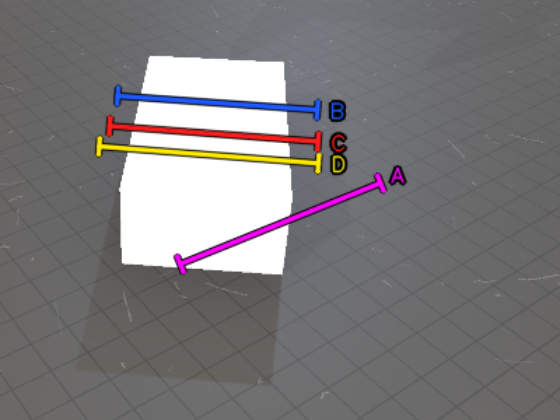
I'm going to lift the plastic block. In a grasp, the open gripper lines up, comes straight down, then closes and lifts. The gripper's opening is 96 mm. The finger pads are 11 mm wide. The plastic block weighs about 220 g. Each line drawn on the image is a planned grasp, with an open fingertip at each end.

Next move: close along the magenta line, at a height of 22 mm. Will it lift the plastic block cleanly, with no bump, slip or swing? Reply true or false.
false
